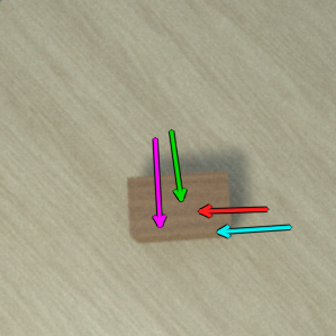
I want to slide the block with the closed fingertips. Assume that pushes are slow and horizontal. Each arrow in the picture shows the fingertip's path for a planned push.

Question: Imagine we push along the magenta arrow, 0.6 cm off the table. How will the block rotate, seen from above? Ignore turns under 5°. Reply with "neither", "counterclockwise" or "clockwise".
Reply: counterclockwise
